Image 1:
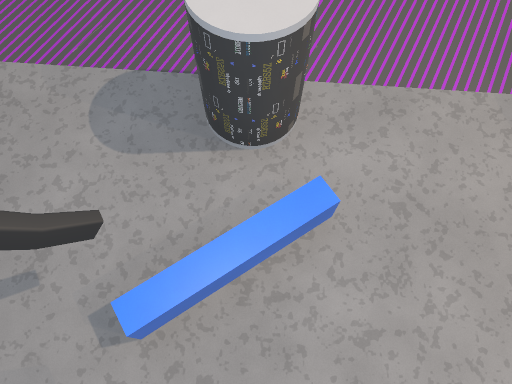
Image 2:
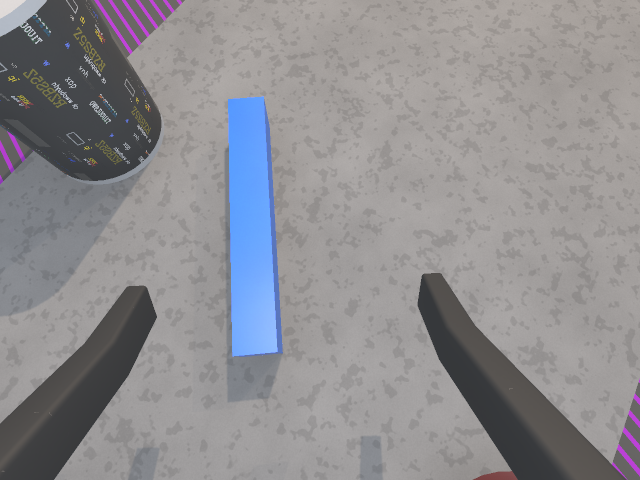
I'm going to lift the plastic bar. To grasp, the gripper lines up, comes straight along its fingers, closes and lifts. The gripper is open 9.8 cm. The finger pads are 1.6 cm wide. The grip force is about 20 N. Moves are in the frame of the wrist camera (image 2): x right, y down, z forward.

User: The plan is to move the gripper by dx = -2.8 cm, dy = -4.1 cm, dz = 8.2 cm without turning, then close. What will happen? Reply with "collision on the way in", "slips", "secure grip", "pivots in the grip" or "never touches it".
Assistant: secure grip

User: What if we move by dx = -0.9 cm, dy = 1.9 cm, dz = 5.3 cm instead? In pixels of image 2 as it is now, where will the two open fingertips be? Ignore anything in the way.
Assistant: (182, 322) and (374, 313)

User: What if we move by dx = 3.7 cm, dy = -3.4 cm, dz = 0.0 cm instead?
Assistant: (253, 209) and (519, 199)
